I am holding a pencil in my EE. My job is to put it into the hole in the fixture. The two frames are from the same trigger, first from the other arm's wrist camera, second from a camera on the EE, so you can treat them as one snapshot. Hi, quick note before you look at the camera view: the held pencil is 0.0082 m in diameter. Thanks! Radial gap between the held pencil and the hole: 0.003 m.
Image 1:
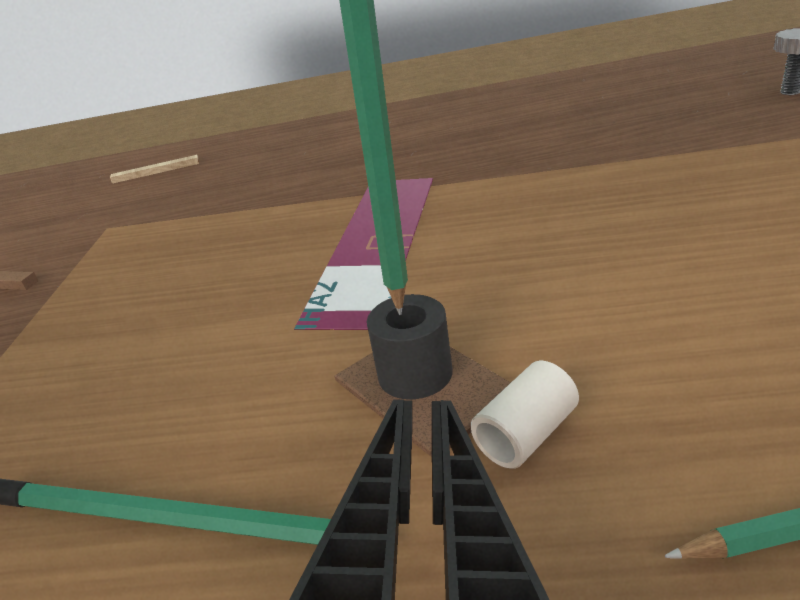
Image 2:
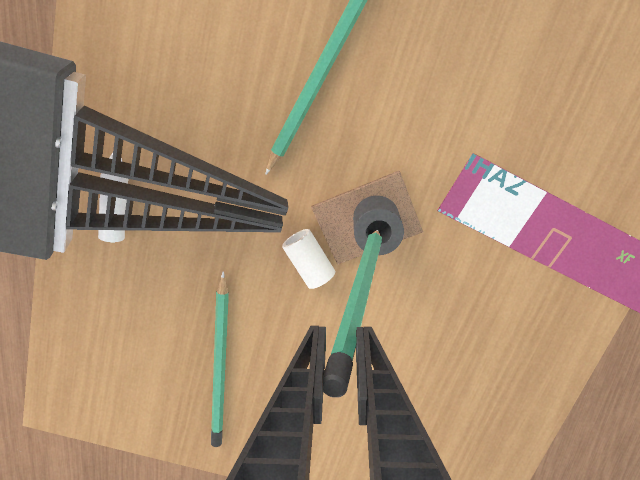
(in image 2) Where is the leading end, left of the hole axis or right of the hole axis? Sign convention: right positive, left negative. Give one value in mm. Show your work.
Leading end at (377, 230), hole at (378, 232)
Gap along the axis ≈ 2.2 mm
Pushed straight in, it lands at (377, 229)
Its miss has a component of 1.2 px left
Scale that way ≈ 1.79 px/mm
Offset = 1.2 / 1.79 = 0.7 mm
So: -0.7
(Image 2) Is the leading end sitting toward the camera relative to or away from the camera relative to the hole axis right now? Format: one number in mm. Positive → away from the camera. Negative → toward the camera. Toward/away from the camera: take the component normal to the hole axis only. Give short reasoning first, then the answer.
Image 2: leading end at (377, 230), hole at (378, 232)
Image 1: leading end at (400, 314), hole at (405, 315)
Let g be the gap along the axis, d the offset away from image 2's camera, and s the offset to the right in image 2
s ≈ -0.7 mm
In image 2 it looks -1.3 mm out along the axis: 0.35 g + 0.94 d = -1.3
In image 1 it looks 1.0 mm out along the axis: 0.82 g + 0.22 d + 0.53 s = 1.0
Solving: g = 2.3 mm, d = -2.2 mm
So: -2.2
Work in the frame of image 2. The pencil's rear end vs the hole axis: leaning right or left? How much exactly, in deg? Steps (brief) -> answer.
Leading end at (377, 230)
50 mm back along its center line: (367, 265)
If it were straight, that would be at (384, 267)
The difference has a component of 16.0 px left
At about 2.16 px/mm, that's 16.0 / 2.16 = 7.4 mm
Its rear end leans asin(7.4 / 50) = 9° that way, so its leading end points right
So: left, 9°
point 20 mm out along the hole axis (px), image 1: (397, 267)
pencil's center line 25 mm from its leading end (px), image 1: (392, 258)
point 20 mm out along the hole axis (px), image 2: (381, 245)
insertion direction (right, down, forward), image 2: [0.04, -0.36, 0.93]
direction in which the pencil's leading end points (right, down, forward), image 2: [0.20, -0.35, 0.92]
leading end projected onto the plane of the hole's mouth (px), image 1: (401, 319)
